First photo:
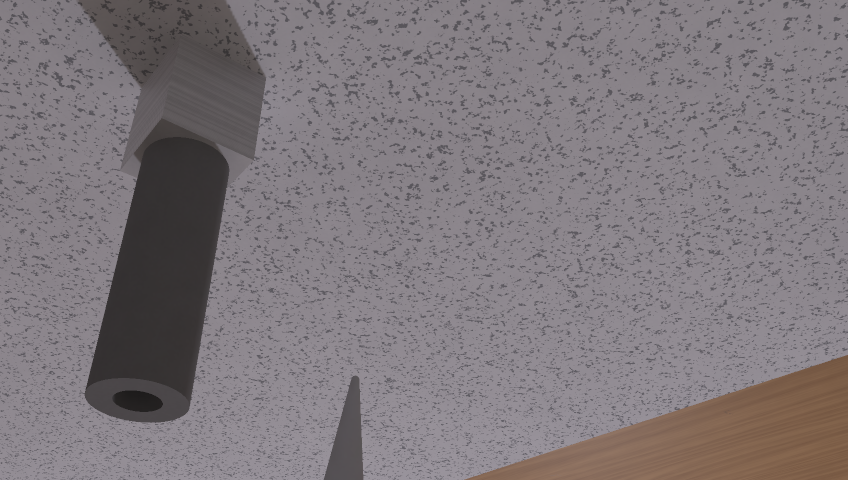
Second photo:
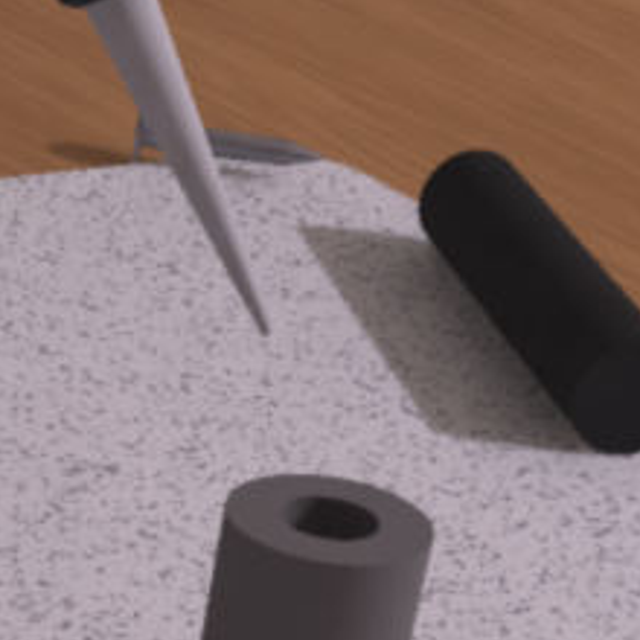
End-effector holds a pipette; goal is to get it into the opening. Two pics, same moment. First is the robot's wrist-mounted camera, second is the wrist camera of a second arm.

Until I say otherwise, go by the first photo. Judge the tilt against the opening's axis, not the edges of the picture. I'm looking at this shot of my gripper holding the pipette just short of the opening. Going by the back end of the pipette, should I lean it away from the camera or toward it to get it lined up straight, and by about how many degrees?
Away from the camera, 33°

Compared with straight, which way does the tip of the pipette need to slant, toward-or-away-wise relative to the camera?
Toward the camera

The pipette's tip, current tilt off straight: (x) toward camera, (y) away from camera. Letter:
y

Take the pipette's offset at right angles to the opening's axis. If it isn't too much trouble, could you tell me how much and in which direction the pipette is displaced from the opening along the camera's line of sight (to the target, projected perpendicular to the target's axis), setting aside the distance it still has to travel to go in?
18.7 mm toward the camera

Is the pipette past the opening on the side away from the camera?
No

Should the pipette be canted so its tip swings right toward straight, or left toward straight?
Left

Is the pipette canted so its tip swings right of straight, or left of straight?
Right

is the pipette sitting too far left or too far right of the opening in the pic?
too far right

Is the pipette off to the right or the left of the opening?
It's off to the right.
